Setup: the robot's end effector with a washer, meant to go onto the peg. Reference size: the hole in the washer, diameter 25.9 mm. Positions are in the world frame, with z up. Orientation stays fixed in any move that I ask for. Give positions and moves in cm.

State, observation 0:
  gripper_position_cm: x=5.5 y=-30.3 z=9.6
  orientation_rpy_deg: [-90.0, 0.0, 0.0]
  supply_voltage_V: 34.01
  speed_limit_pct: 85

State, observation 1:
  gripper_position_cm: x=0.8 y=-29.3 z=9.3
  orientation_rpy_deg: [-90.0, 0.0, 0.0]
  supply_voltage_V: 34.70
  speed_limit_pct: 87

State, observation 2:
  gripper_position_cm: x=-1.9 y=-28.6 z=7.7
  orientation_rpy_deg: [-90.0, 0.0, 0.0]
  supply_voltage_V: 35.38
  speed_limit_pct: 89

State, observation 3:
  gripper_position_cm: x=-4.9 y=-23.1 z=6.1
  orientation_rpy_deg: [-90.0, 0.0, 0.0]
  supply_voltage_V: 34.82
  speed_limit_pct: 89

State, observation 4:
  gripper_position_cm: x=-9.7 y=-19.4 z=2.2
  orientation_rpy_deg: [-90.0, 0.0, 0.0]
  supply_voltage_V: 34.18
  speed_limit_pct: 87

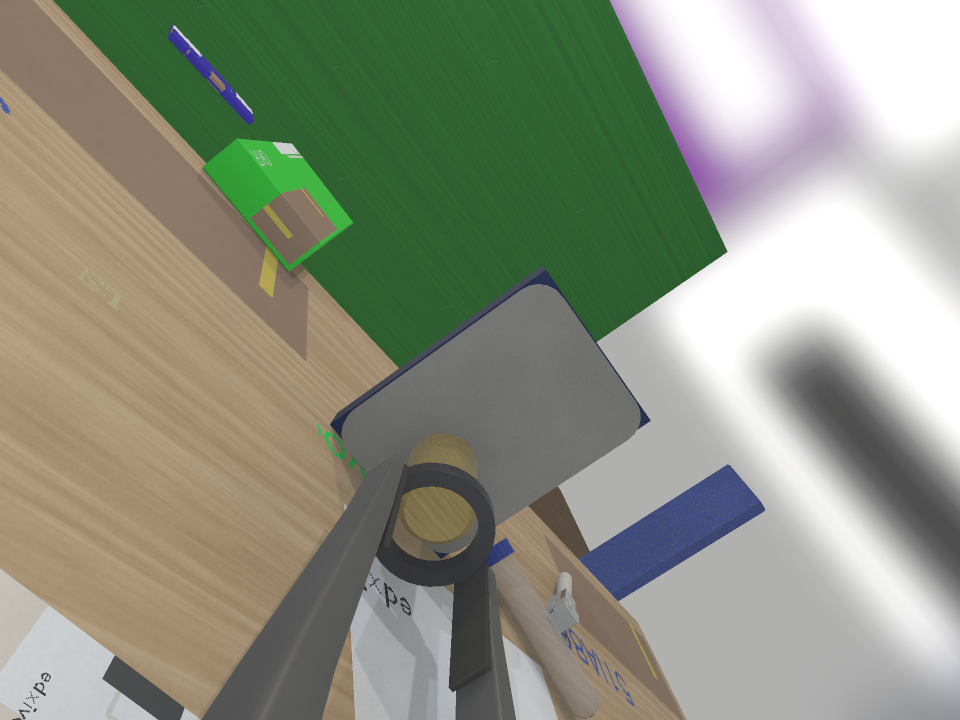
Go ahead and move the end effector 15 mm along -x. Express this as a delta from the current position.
x=-1.5 y=0.0 z=0.0
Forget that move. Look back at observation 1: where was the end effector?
x=0.8 y=-29.3 z=9.3
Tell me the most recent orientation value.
[-90.0, 0.0, 0.0]
